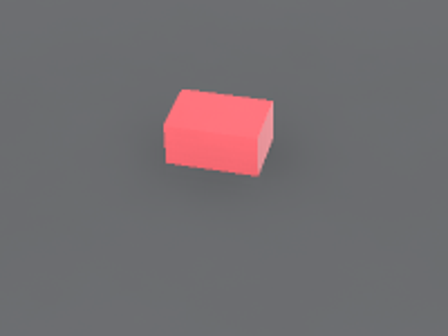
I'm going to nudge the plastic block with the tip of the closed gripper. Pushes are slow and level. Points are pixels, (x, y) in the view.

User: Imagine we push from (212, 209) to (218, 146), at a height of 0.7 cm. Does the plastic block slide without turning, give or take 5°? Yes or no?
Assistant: Yes
